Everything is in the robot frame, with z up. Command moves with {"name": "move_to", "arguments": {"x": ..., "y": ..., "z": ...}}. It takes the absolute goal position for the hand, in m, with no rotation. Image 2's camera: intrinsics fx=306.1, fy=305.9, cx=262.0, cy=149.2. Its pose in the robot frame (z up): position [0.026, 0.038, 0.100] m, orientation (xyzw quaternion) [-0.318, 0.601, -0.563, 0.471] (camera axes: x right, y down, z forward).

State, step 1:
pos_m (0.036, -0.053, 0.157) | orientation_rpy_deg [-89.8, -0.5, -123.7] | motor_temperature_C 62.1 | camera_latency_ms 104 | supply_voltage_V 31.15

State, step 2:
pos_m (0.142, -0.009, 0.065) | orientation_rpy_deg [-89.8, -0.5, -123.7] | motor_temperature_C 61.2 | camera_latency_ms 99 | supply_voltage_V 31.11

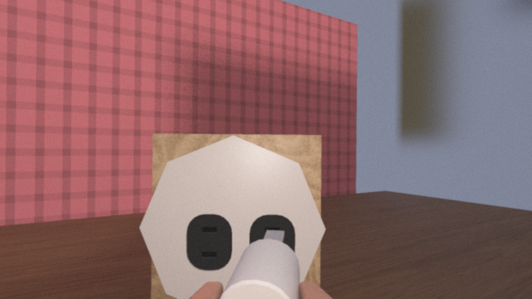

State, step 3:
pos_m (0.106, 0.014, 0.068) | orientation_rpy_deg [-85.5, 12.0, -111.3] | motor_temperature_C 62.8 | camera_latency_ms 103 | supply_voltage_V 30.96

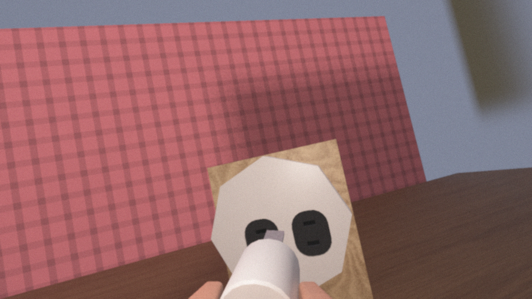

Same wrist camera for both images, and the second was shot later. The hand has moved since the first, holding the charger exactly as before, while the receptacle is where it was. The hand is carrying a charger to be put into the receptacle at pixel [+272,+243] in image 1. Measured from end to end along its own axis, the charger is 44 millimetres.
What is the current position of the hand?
(0.106, 0.014, 0.068)

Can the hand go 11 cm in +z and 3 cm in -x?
{"name": "move_to", "arguments": {"x": 0.076, "y": 0.014, "z": 0.178}}

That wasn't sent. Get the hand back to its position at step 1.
{"name": "move_to", "arguments": {"x": 0.036, "y": -0.053, "z": 0.157}}
